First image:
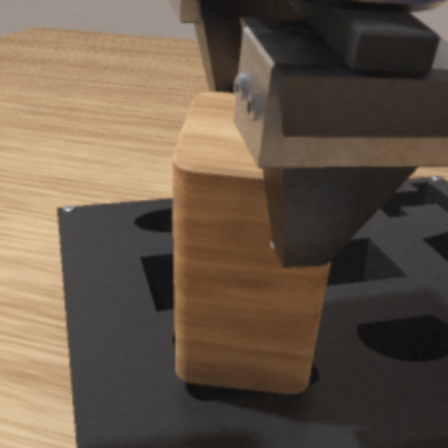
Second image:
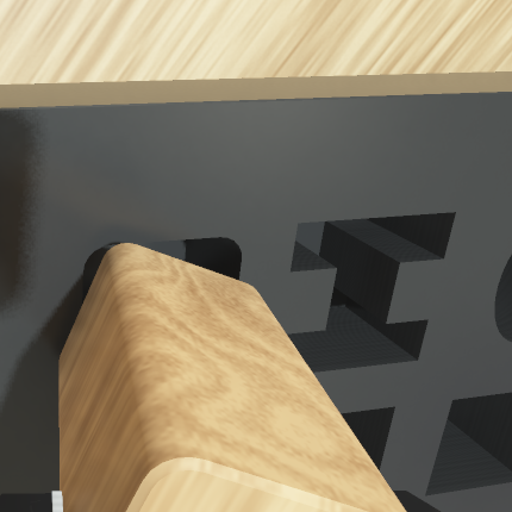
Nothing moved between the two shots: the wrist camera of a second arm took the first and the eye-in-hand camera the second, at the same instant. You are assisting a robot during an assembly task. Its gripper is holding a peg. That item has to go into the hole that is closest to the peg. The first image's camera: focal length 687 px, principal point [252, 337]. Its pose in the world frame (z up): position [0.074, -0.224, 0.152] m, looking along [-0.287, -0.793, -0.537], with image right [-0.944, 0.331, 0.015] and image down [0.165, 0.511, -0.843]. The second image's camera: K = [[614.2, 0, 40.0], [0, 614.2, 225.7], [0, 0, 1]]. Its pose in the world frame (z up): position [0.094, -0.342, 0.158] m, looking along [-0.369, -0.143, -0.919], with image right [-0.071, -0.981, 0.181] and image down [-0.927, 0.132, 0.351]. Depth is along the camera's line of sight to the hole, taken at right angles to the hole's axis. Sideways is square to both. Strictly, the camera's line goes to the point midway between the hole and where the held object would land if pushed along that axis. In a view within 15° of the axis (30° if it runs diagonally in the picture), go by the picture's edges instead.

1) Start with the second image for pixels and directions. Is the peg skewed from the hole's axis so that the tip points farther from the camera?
yes

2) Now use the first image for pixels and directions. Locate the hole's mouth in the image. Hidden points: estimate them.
[243, 356]

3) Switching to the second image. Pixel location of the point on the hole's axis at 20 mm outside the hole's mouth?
[194, 361]

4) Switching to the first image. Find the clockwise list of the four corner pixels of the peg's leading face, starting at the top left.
[196, 298], [308, 311], [304, 395], [176, 381]

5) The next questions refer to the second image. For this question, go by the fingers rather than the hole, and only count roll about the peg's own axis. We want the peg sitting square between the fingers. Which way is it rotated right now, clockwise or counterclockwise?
Right now it's rotated clockwise, by 19.7°.

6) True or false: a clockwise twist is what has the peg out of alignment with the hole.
True

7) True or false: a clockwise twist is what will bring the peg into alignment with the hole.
False

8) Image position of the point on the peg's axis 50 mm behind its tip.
[205, 496]

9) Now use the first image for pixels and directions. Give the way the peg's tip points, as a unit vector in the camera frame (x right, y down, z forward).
[-0.07, 0.72, 0.69]

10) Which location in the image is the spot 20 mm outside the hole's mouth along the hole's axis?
[243, 299]

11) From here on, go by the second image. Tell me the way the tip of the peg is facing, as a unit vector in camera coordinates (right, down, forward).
[0.02, -0.35, 0.93]

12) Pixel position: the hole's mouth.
[160, 315]

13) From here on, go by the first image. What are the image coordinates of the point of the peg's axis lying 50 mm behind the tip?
[258, 199]

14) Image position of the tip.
[246, 343]

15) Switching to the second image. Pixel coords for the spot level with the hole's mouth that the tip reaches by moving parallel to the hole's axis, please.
[146, 317]

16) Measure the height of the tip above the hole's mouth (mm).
6.7 mm

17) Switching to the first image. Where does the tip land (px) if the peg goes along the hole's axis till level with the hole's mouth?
[246, 362]

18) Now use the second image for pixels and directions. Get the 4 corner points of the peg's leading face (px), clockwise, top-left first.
[114, 239], [261, 291], [193, 413], [57, 369]

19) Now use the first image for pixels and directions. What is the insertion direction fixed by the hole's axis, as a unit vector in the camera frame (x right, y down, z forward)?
[-0.02, 0.84, 0.54]

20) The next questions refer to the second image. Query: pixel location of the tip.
[156, 331]
